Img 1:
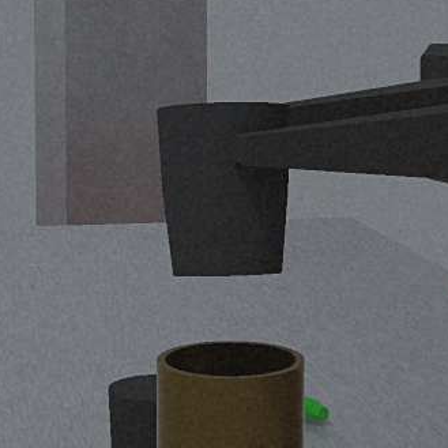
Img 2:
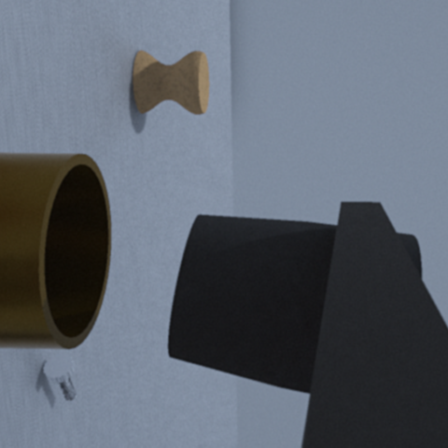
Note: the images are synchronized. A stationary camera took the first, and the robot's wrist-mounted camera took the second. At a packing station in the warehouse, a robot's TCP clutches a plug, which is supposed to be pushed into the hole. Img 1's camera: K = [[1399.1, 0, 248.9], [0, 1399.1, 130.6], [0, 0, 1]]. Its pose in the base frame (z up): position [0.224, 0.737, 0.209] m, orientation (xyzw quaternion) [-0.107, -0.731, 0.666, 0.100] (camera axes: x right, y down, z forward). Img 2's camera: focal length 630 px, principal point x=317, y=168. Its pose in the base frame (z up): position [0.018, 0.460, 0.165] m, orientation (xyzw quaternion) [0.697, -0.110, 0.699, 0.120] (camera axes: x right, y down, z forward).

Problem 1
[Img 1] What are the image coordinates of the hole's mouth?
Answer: x=230, y=358

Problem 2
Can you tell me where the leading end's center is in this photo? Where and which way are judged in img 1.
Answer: x=227, y=274

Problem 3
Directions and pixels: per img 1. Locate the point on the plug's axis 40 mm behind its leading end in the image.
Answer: x=223, y=117

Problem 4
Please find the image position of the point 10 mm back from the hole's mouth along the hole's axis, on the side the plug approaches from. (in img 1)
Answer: x=230, y=319

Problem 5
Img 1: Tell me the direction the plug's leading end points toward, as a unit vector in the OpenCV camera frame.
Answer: [0.03, 1.00, -0.07]

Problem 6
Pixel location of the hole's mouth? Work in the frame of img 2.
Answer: x=80, y=249

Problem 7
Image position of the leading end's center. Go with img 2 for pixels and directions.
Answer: x=186, y=284

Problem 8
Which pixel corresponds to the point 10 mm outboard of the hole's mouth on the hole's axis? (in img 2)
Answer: x=132, y=250

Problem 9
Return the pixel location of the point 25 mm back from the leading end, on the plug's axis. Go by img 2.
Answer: x=312, y=305

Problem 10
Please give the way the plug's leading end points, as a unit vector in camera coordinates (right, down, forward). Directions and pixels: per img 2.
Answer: [-0.98, -0.17, -0.04]

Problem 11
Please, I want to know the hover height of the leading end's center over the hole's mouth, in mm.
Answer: 20.2 mm

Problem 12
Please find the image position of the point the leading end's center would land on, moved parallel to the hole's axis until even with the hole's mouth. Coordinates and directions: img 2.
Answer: x=82, y=283

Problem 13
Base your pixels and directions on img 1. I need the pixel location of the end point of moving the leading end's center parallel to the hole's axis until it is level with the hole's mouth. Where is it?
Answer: x=227, y=352

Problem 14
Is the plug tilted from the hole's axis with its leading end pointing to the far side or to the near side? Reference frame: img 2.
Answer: Near side

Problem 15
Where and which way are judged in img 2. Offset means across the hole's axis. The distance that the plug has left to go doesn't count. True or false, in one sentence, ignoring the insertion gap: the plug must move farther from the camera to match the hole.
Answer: False, it must not move farther from the camera.

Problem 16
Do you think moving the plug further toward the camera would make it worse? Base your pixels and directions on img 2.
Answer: No

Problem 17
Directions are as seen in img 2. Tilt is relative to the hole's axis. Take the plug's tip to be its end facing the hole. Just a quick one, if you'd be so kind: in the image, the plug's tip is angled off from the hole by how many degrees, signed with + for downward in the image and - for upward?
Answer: -9°

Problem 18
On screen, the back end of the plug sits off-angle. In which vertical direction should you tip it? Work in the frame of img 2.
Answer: Up

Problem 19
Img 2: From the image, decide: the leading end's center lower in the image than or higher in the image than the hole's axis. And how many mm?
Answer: Lower, 6.5 mm

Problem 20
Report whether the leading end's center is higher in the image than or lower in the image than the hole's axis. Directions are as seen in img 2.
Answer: Lower

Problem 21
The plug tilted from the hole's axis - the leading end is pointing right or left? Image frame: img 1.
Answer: Right

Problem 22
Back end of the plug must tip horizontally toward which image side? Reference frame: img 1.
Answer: Right
